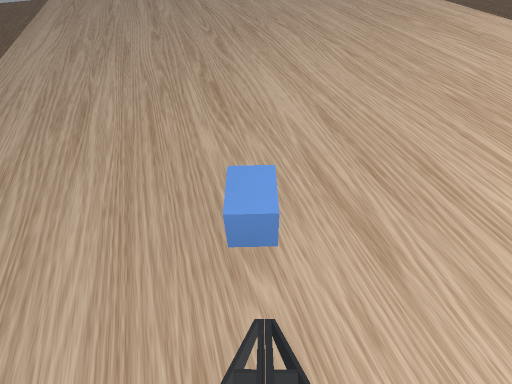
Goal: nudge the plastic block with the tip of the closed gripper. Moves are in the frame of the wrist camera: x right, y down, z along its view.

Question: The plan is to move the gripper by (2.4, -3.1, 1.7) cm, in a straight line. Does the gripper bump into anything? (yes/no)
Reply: no

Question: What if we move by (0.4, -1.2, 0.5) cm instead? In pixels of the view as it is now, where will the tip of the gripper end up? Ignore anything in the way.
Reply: (274, 291)

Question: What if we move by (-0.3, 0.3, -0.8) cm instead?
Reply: (256, 346)
